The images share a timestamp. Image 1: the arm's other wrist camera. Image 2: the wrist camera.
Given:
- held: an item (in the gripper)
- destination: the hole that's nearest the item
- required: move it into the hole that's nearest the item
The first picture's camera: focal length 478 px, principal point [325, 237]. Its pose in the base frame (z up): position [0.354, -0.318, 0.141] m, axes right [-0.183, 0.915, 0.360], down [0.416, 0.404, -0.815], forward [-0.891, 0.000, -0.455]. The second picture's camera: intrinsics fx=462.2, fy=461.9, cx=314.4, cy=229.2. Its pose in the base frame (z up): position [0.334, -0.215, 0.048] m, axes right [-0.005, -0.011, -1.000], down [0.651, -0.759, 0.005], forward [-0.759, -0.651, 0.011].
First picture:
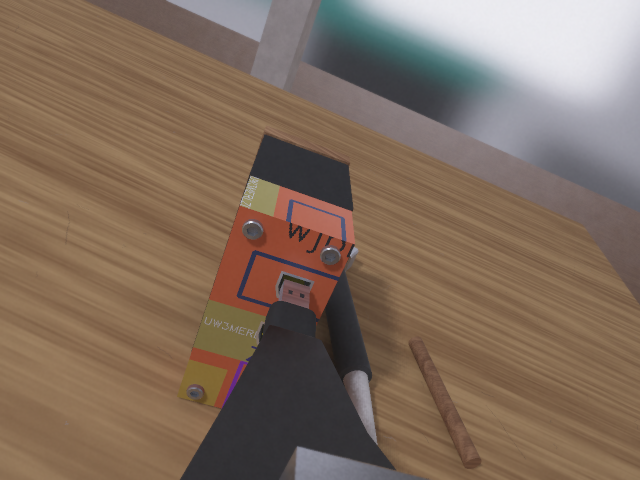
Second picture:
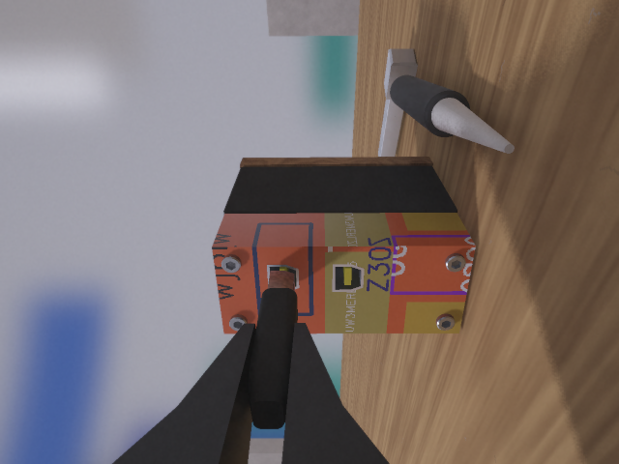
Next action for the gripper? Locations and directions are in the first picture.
It's lined up and straight, so push it straight in.
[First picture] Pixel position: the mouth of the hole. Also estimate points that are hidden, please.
[292, 288]
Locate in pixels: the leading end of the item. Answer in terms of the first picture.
[293, 292]
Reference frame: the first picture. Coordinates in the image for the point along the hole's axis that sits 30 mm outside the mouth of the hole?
[285, 359]
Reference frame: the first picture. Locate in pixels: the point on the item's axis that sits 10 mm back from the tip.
[291, 312]
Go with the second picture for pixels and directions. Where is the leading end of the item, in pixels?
[282, 280]
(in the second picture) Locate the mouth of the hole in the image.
[283, 278]
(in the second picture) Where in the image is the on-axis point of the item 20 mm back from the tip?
[278, 323]
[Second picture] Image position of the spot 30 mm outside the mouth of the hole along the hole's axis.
[275, 346]
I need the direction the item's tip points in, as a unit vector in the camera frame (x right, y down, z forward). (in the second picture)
[0.01, -0.49, 0.87]
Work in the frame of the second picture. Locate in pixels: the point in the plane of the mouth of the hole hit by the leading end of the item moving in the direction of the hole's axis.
[283, 277]
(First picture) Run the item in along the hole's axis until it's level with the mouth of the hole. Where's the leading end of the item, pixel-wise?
[293, 288]
